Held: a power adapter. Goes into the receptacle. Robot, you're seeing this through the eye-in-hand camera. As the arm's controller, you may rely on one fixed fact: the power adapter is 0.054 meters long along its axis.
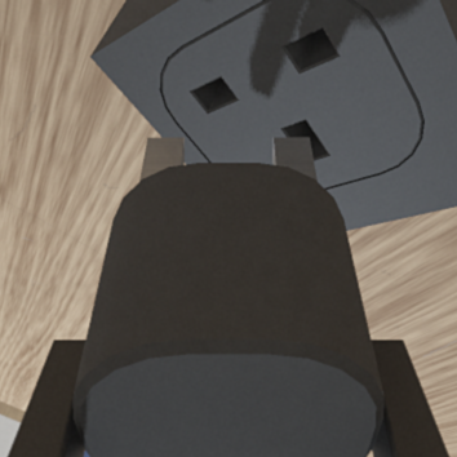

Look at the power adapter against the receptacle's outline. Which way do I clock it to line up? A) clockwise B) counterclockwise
B
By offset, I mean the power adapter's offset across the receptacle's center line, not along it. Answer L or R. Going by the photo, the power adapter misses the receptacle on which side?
L
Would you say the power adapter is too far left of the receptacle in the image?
Yes
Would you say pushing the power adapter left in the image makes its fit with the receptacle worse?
Yes
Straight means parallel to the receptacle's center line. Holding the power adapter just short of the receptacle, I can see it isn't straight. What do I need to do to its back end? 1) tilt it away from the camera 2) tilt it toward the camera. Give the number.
1
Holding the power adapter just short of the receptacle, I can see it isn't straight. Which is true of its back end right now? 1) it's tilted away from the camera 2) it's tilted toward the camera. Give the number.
2
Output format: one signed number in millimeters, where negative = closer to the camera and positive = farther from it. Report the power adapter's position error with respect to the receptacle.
8
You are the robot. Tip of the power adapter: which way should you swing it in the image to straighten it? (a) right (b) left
a
